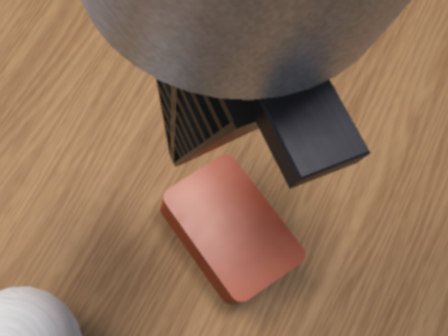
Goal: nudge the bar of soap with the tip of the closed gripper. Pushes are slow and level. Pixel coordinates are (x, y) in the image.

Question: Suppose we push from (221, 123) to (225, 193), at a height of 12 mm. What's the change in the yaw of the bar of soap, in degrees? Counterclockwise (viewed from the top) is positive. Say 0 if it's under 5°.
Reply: 0

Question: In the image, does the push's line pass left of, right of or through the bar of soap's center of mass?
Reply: Through it

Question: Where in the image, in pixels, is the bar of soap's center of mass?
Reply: (228, 230)

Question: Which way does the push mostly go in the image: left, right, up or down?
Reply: down
